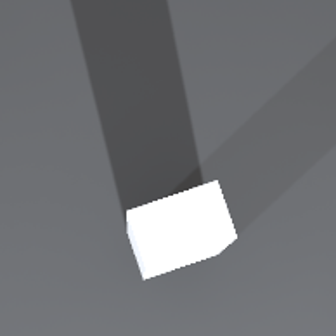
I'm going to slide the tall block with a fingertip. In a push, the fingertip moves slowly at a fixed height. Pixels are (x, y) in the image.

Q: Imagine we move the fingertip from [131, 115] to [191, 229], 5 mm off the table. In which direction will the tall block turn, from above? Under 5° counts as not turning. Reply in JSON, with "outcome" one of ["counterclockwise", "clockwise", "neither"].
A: {"outcome": "clockwise"}
